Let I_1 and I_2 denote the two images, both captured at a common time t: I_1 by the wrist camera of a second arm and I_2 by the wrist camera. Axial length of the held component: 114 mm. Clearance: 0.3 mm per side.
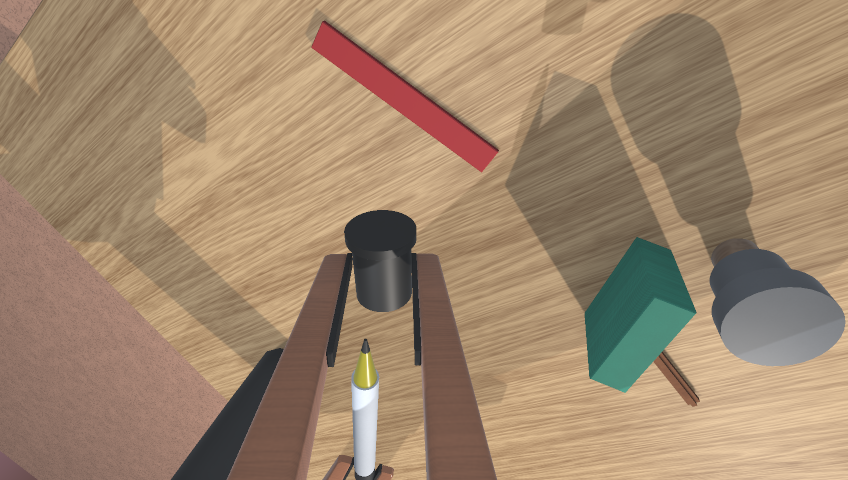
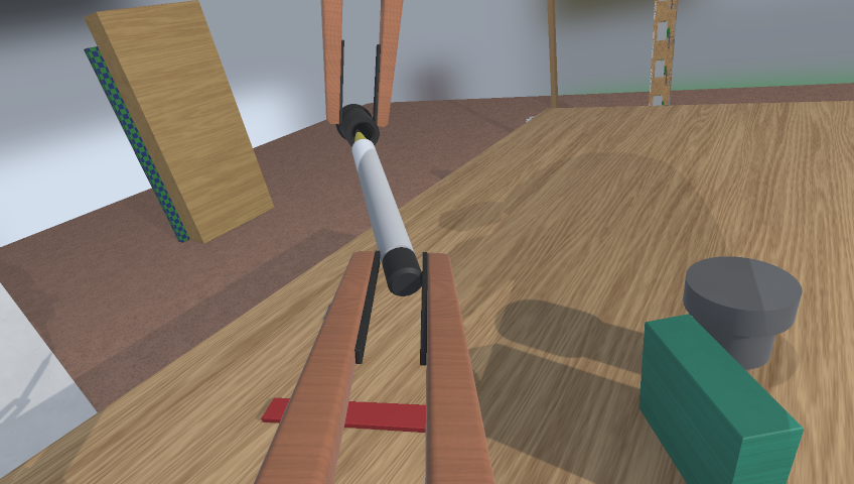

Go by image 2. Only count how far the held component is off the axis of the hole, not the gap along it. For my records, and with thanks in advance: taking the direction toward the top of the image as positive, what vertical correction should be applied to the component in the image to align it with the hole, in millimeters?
-6 mm
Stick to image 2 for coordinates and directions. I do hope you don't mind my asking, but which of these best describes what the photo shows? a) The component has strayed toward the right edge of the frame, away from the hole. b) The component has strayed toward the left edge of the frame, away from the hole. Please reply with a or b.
b
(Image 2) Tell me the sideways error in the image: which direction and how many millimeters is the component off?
Left, 6 mm
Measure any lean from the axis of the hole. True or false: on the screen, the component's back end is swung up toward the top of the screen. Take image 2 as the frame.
False
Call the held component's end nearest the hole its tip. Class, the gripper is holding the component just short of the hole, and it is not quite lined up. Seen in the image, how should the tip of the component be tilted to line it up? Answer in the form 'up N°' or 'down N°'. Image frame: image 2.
down 5°
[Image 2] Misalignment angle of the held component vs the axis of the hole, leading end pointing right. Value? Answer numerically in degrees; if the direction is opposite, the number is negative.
5
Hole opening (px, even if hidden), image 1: (384, 292)
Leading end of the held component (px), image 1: (365, 339)
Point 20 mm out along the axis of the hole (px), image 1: (386, 335)
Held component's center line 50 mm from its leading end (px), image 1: (365, 413)
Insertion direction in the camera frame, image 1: [0.01, -0.80, -0.59]
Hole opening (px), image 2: (363, 134)
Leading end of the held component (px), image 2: (357, 130)
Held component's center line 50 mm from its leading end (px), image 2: (372, 177)
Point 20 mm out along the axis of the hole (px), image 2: (372, 145)
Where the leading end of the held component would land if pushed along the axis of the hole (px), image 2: (351, 122)
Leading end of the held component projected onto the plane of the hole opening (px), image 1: (362, 305)
